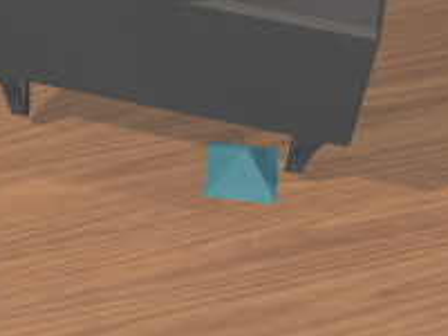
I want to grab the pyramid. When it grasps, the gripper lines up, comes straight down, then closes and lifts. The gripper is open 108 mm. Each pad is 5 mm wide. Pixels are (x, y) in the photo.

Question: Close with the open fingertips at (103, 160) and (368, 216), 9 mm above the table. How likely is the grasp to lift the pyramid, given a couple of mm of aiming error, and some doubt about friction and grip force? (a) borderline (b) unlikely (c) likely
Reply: b
